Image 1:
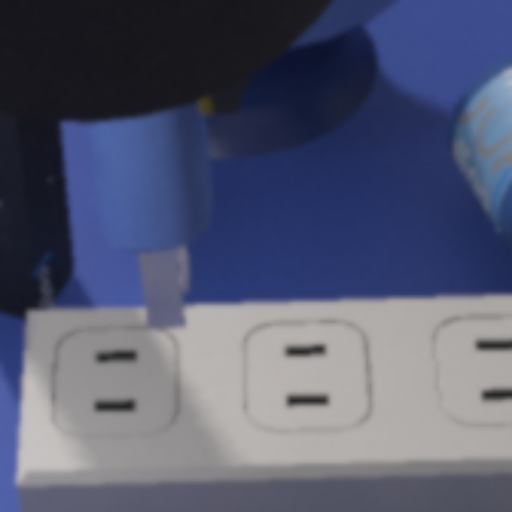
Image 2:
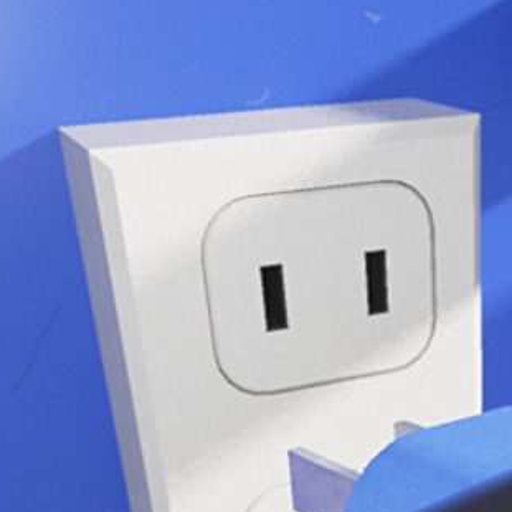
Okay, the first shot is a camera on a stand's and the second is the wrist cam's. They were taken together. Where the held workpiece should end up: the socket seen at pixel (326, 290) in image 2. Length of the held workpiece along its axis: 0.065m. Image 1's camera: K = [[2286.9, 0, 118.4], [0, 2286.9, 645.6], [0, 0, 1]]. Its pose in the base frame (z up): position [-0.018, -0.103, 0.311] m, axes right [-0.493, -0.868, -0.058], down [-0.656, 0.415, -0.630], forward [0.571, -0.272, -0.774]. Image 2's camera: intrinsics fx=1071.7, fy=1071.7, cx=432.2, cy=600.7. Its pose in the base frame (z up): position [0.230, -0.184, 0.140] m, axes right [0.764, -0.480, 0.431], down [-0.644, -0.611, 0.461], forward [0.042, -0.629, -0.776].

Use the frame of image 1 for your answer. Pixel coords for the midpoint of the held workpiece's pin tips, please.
[169, 308]
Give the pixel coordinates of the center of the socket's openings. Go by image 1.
[115, 380]
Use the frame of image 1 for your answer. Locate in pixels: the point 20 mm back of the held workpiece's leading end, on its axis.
[157, 202]
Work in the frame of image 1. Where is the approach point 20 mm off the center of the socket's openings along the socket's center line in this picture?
[108, 298]
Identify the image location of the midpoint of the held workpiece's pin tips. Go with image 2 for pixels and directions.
[347, 463]
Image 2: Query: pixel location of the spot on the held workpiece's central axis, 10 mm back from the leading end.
[407, 489]
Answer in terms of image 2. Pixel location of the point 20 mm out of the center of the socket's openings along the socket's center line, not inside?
[395, 336]
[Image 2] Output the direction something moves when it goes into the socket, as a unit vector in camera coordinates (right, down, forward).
[-0.43, -0.46, 0.78]
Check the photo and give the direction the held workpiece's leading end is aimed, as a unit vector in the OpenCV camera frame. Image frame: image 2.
[-0.62, -0.34, 0.71]
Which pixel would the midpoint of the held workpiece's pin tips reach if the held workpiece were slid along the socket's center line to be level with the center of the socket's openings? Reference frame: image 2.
[273, 390]
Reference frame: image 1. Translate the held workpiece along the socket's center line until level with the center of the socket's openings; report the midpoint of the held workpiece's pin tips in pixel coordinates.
[175, 409]
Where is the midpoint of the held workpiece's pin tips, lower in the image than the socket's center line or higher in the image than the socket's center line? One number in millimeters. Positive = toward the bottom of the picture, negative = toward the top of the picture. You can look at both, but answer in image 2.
10.9
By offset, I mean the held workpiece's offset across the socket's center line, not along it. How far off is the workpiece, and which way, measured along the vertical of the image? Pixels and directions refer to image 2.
10.9 mm toward the bottom
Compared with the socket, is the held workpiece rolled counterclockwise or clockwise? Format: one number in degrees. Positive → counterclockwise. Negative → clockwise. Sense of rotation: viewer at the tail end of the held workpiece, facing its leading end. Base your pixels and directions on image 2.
-3
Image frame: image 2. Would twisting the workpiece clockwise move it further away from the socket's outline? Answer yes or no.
Yes
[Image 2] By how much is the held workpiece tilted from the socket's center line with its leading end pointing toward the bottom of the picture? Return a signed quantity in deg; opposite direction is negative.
4
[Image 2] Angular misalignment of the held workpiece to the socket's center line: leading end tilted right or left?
Left
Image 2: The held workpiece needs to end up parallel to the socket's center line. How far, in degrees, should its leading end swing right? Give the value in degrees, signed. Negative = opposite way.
13
